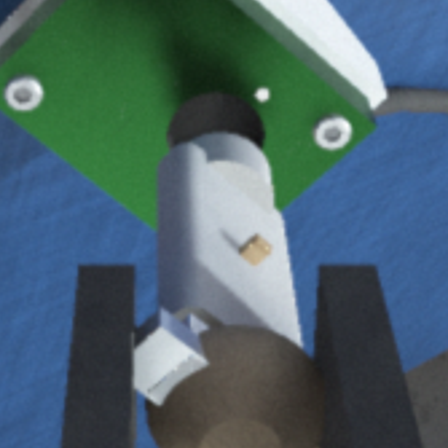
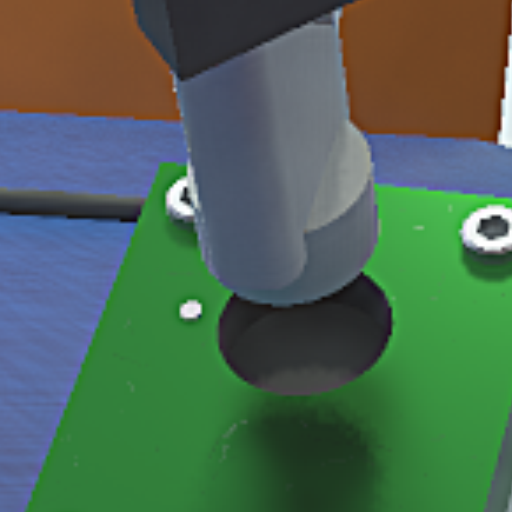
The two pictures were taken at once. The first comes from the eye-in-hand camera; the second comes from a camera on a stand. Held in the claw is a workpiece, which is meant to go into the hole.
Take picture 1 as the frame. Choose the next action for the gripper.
It's lined up and straight, so push it straight in.
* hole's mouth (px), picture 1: (215, 136)
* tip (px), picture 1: (218, 174)
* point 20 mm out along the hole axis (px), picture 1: (221, 202)
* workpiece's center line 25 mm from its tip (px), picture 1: (226, 269)
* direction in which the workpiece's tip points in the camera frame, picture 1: [0.00, -0.41, 0.91]
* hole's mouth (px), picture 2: (304, 326)
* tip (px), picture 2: (290, 240)
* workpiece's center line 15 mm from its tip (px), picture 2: (270, 120)
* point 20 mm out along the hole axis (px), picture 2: (279, 177)
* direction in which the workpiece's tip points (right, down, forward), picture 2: [0.16, 0.59, 0.79]
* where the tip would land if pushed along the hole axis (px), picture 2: (304, 326)
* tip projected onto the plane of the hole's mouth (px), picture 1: (215, 136)
